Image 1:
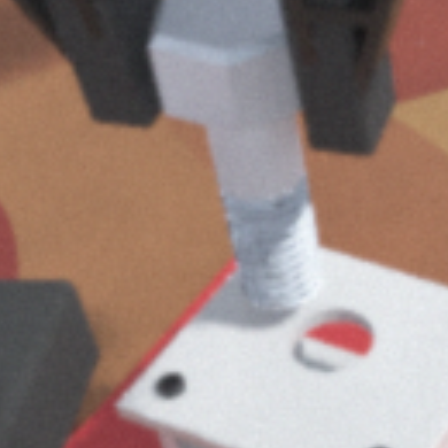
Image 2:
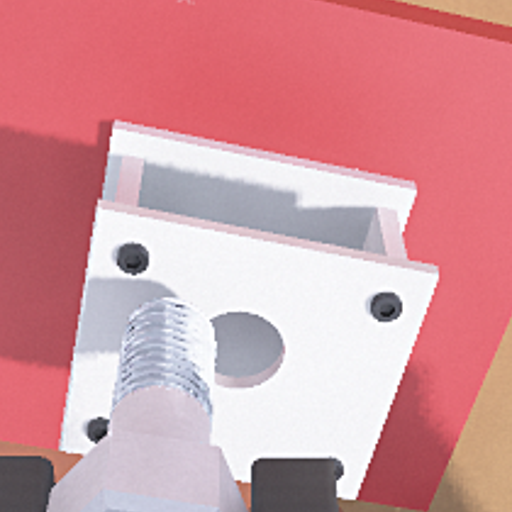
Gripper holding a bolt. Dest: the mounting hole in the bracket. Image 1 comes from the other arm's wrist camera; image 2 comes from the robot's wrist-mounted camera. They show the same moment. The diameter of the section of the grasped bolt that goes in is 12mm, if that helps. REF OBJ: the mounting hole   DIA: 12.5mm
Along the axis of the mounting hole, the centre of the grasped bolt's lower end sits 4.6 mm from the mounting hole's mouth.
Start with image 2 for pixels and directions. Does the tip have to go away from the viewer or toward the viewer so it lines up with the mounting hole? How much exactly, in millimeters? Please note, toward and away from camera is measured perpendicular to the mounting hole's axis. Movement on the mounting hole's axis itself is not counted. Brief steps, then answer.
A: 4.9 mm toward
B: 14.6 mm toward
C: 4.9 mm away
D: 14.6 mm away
Image 2: tip at (169,336), mounting hole at (238,351)
Image 1: tip at (282,283), mounting hole at (332,339)
Let g be the gap along the axis, d the offset away from image 2's camera, and s the offset to the right in image 2
s ≈ -9.1 mm
In image 2 it looks -1.9 mm out along the axis: 0.56 g + 0.83 d + 0.04 s = -1.9
In image 1 it looks 9.4 mm out along the axis: 0.68 g - 0.64 d - 0.35 s = 9.4
Solving: g = 4.5 mm, d = -4.9 mm
Final answer: C
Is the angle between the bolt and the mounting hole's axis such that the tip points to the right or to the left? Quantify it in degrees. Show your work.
Tip at (169,336)
30 mm back along its center line: (155,480)
If it were straight, that would be at (157,488)
The difference has a component of 2.0 px to the left
At about 9.31 px/mm, that's 2.0 / 9.31 = 0.2 mm
Its rear end leans asin(0.2 / 30) = 0° that way
Final answer: 0°
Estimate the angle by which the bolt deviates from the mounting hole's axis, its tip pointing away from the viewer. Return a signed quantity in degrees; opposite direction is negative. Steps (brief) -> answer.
Tip at (169,336)
30 mm back along its center line: (155,480)
If it were straight, that would be at (157,488)
The difference has a component of 8.2 px toward the viewer
At about 7.07 px/mm, that's 8.2 / 7.07 = 1.2 mm
Its rear end leans asin(1.2 / 30) = 2° that way, so its tip points away from the viewer
Final answer: 2
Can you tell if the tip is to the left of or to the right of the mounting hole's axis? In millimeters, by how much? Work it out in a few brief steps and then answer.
Tip at (169,336), mounting hole at (238,351)
Gap along the axis ≈ 4.6 mm
Pushed straight in, it lands at (171,317)
Its miss has a component of 68.3 px to the left
Scale that way ≈ 7.55 px/mm
Offset = 68.3 / 7.55 = 9.0 mm
Final answer: 9.0 mm left
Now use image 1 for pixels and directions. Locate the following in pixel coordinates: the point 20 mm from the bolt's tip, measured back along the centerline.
(262,176)
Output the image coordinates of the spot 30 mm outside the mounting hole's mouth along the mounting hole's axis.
(303,183)
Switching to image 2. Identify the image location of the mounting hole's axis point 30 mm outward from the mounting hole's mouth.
(238,498)
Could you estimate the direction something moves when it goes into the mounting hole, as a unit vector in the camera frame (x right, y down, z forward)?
[0.00, -0.63, 0.78]
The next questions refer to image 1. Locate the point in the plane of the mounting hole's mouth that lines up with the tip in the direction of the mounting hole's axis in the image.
(287,305)
